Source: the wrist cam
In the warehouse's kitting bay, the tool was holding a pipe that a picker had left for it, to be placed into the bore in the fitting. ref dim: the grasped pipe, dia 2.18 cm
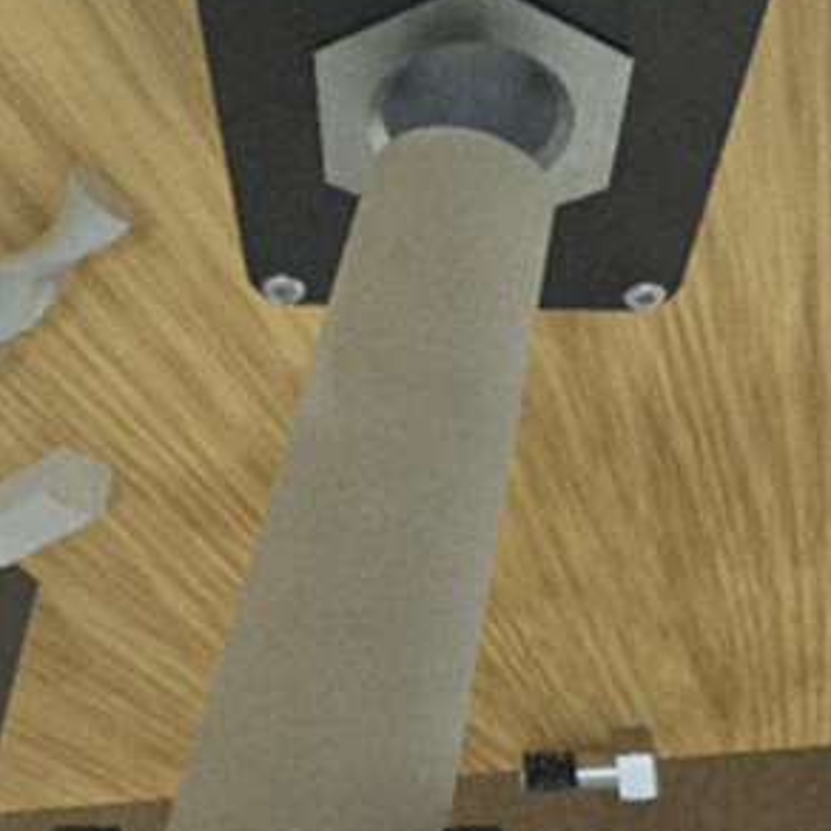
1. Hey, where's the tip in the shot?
[460, 193]

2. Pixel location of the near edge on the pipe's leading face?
[458, 127]

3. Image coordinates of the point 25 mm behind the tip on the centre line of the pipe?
[417, 376]

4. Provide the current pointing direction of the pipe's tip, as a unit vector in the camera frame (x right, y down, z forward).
[0.18, -0.79, 0.58]

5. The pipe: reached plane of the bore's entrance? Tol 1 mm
No

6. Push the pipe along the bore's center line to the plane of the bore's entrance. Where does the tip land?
[460, 124]

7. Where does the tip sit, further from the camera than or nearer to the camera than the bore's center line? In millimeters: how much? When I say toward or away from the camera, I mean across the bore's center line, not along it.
0.0 mm

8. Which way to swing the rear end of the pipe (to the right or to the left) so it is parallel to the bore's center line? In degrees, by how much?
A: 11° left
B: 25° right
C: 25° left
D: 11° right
D

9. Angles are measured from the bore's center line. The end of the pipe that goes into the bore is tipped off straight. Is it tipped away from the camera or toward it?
toward

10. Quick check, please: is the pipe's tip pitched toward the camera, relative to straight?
Yes

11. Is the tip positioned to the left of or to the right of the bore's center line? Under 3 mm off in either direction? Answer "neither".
neither

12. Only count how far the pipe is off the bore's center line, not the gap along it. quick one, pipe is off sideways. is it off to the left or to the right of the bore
to the left
